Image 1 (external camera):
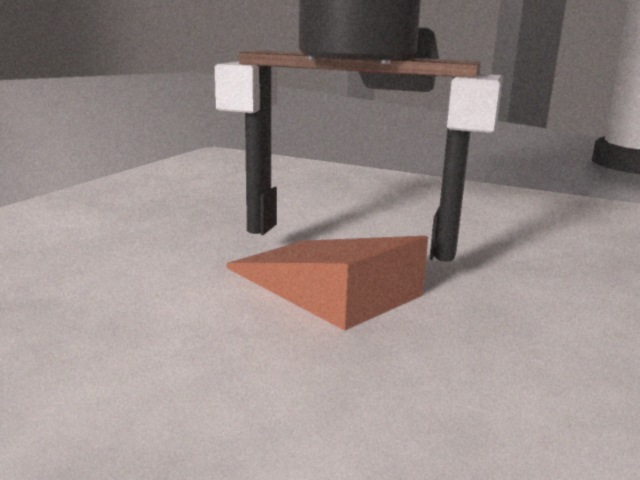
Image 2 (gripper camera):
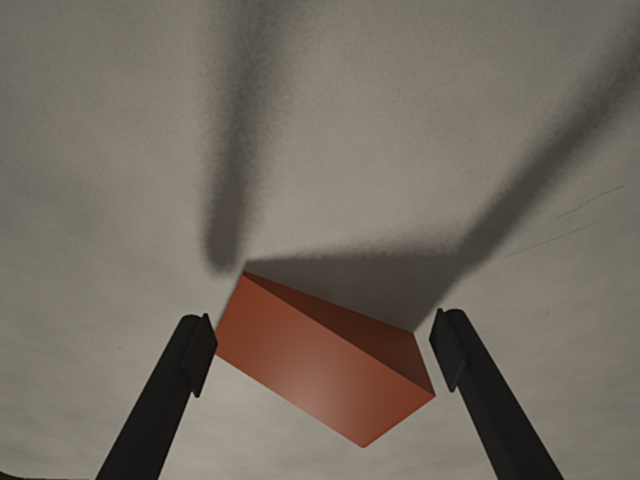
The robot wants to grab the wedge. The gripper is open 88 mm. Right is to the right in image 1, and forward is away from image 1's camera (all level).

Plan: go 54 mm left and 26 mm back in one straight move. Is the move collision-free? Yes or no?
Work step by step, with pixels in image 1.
Path of the gripper's tip: (347, 241) to (238, 257)
Height above the table: 13 mm to 14 mm
After 13 mm, a finger hits the wedge at (407, 262).
Answer: No
